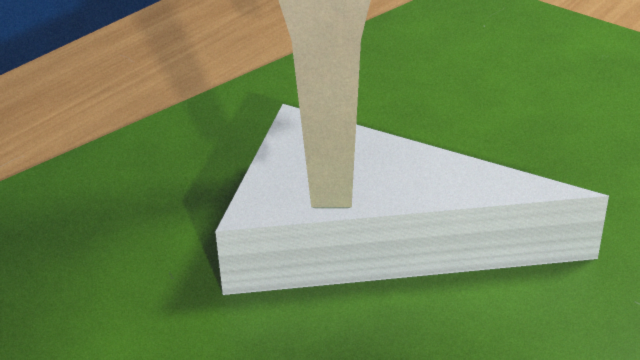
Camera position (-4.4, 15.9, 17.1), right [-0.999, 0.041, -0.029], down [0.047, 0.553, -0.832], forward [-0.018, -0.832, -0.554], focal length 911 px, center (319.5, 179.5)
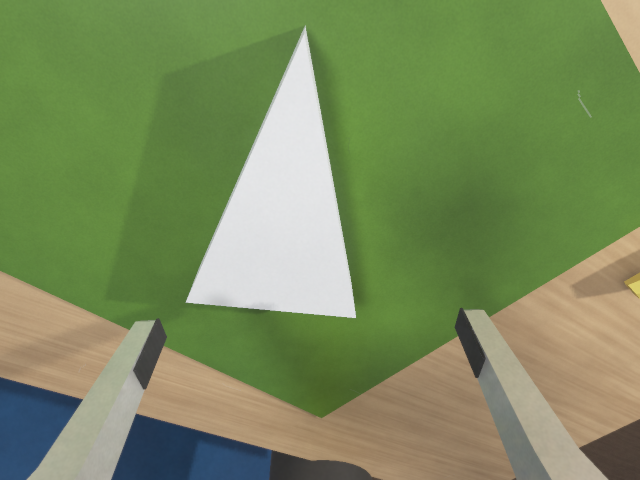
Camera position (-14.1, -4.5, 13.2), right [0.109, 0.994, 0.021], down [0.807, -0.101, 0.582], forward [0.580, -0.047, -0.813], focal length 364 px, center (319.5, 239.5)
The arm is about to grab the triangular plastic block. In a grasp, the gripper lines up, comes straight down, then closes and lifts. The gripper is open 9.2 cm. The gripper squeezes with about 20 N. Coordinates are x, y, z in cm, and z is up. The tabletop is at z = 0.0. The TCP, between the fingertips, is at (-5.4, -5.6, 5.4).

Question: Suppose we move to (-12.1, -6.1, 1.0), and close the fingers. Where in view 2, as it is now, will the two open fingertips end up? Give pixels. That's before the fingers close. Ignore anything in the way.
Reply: (117, 71) and (418, 61)

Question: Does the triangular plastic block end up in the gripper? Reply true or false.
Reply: true
